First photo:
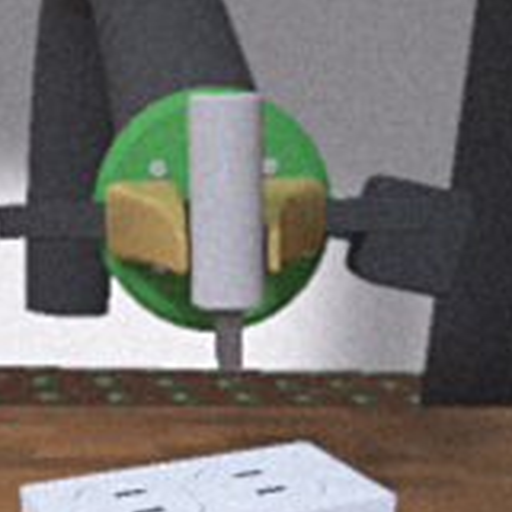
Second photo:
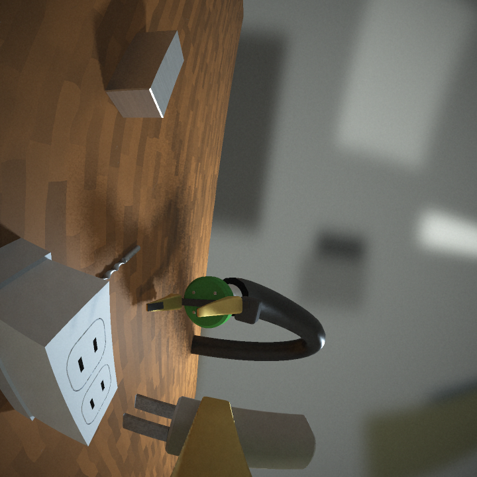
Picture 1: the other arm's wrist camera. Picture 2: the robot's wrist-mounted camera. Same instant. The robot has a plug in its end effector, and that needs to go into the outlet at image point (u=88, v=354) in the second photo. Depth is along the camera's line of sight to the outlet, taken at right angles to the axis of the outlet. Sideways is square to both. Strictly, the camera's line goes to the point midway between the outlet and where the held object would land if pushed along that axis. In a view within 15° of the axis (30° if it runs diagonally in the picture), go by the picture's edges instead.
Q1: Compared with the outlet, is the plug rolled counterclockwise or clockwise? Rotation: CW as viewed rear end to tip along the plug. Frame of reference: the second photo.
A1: clockwise
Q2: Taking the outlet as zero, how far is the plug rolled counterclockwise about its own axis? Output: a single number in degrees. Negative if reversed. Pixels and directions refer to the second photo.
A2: -20.9
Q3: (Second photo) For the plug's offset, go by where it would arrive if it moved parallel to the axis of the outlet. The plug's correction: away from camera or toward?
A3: Away from the camera.
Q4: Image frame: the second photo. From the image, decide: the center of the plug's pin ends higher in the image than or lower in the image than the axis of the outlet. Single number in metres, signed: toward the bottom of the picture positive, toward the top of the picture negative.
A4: 0.0147
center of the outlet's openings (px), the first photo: (259, 481)
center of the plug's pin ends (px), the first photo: (228, 365)
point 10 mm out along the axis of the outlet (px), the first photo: (259, 442)
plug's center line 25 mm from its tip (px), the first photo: (227, 262)
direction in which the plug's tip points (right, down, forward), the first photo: [0.02, 0.94, 0.35]
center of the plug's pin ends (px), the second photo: (129, 409)
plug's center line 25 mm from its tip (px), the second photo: (199, 429)
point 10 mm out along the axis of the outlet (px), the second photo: (109, 363)
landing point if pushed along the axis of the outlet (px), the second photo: (68, 383)
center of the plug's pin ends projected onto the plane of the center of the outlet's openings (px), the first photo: (230, 461)
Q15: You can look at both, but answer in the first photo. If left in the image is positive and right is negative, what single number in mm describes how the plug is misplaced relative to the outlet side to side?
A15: +7.3 mm
